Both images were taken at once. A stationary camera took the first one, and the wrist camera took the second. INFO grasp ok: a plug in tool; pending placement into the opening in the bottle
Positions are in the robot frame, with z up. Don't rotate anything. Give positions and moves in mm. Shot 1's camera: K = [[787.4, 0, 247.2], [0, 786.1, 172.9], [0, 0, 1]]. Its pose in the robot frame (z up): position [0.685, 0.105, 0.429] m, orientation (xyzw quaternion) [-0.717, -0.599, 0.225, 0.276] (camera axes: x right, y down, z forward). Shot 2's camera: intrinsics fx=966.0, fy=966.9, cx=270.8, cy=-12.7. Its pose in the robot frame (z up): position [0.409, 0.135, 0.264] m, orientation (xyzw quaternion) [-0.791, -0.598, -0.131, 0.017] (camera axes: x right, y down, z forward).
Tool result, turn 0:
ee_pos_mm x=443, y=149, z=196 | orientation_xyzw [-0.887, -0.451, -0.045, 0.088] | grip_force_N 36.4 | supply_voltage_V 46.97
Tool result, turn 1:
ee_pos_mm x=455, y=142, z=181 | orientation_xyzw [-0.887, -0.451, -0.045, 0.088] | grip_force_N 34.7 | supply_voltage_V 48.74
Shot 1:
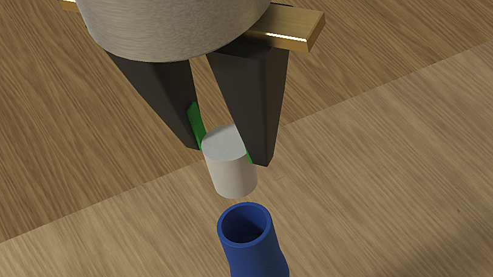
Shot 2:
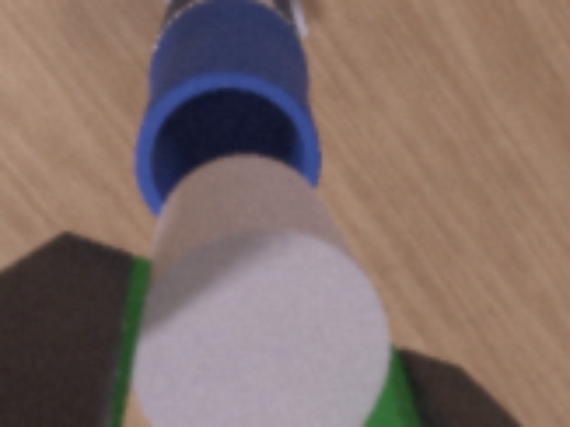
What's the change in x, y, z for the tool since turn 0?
x=12, y=-7, z=-15
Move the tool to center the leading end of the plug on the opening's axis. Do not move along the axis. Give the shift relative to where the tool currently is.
x=1, y=-2, z=0
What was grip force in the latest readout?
34.7 N
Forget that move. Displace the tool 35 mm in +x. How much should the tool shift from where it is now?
x=35, y=0, z=0
